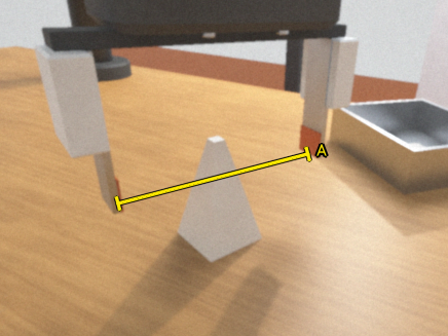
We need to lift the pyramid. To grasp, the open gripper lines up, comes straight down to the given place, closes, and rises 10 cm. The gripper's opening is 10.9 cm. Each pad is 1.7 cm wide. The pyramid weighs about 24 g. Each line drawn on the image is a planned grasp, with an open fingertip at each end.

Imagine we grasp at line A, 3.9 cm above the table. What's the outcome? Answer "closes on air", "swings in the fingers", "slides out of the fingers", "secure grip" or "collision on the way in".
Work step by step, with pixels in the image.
Open fingertips: [118, 203] and [307, 153]
Way in: clear.
The fingers overlap it by 1.8 cm from their tips.
Width at the pads: 1.5 cm
Once gripped, the pads press on it about 15° from head-on.
Weight: about 24 g
Center of mass: [218, 209], 0.2 cm horizontally from the middle of where it's gripped
The pads can hold that.
Answer: secure grip
